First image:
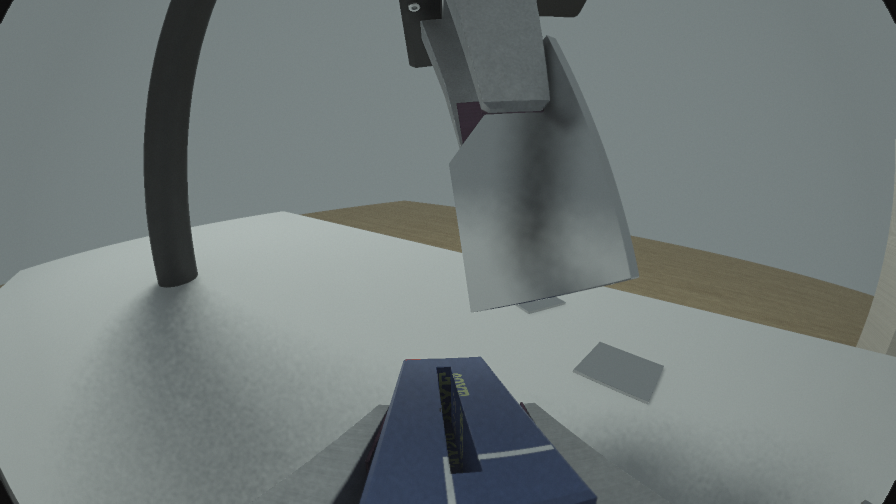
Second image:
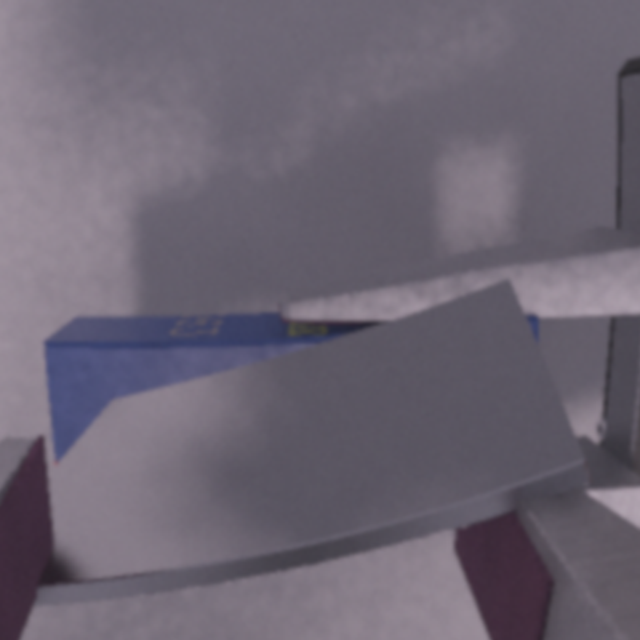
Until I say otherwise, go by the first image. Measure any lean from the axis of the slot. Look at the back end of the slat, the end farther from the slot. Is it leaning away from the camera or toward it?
Away
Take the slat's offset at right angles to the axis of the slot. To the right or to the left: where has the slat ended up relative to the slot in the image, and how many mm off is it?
To the right, 19 mm
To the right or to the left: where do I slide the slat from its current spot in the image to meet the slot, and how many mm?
To the left, 19 mm
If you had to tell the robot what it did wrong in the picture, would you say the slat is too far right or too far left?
I'd say it's too far right.
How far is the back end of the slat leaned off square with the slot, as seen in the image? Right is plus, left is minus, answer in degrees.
-7.2°
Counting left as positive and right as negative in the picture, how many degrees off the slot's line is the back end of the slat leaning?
7.2°
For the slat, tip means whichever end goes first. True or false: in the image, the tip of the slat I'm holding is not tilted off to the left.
True
